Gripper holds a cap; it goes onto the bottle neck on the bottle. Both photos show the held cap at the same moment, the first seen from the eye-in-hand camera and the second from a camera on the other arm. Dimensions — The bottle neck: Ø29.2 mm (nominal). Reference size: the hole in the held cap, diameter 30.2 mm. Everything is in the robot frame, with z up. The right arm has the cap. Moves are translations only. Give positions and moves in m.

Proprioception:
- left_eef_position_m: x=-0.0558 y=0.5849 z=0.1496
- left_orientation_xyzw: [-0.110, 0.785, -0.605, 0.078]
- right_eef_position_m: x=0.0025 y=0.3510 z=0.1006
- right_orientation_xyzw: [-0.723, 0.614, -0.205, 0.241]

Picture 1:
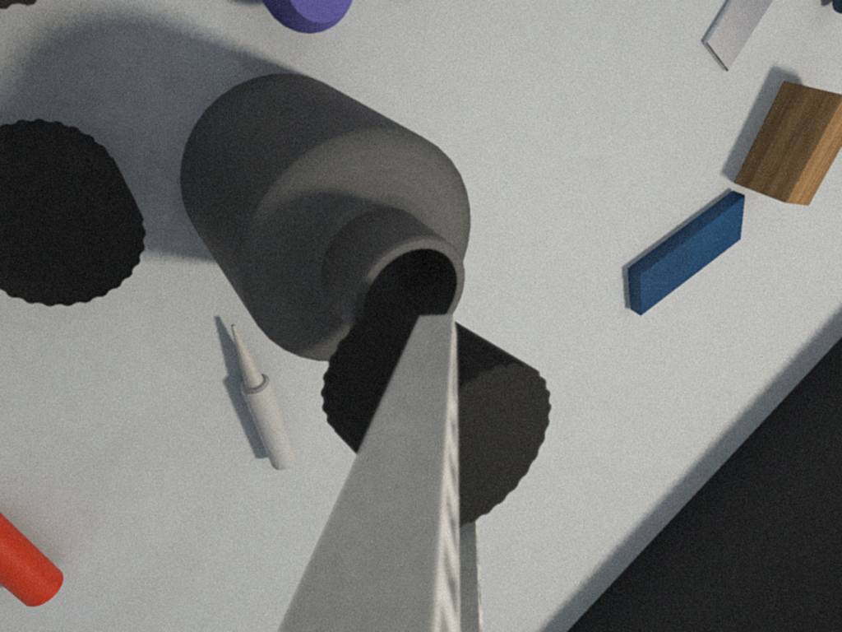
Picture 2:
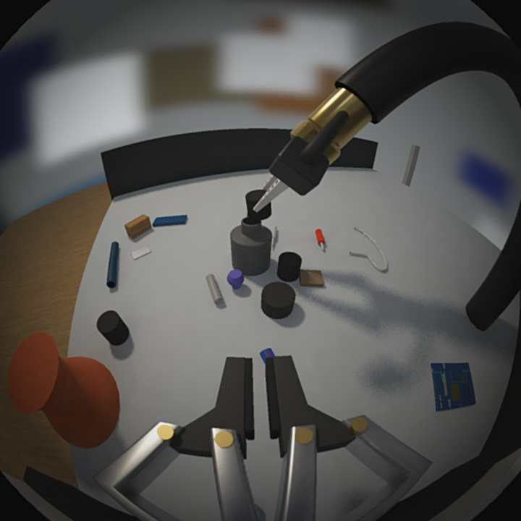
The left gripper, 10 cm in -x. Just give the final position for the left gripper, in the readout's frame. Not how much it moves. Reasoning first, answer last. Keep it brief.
Now at x=-0.0558 y=0.5849 z=0.1496
Move by x=-0.1000 y=0.0000 z=0.0000
x: -0.0558 - 0.1000 = -0.1558
y: 0.5849 + 0.0000 = 0.5849
z: 0.1496 + 0.0000 = 0.1496
Final answer: x=-0.1558 y=0.5849 z=0.1496
